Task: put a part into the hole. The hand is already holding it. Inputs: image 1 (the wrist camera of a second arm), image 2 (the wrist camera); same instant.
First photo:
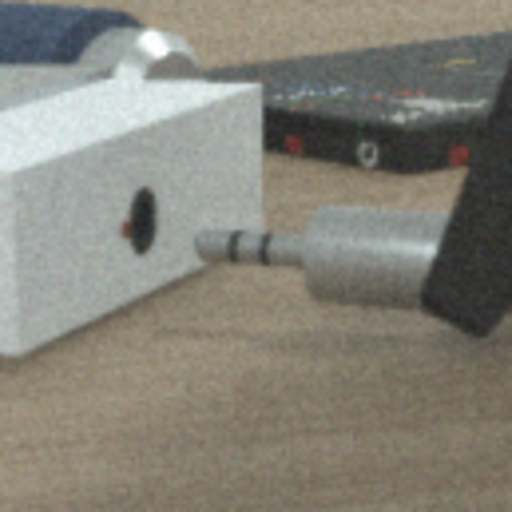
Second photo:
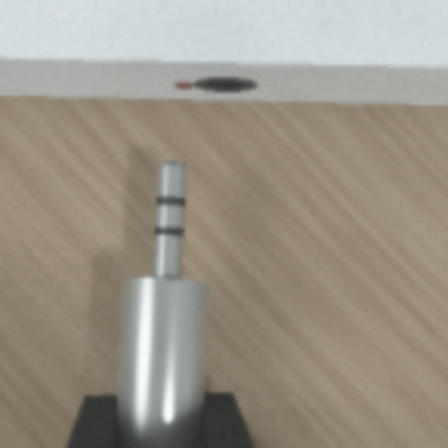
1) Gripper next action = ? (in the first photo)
Move the part 2.1 mm toward the top of the picture and 5.5 mm further from the camera. Then slide it straight in.

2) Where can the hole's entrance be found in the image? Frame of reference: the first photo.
(143, 221)

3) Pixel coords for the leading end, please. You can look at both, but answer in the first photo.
(198, 244)

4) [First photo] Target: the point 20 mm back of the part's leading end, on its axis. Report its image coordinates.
(377, 258)

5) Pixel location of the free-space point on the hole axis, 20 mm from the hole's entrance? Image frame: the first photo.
(315, 231)

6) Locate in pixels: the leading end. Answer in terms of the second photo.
(173, 162)

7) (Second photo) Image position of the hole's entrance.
(225, 84)

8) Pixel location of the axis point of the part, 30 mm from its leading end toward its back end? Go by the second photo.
(159, 418)

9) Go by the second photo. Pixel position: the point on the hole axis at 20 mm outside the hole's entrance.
(220, 256)

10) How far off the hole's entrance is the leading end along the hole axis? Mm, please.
9.1 mm

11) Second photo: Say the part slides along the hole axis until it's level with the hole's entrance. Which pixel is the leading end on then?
(175, 85)

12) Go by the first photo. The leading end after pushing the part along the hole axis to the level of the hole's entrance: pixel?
(120, 239)
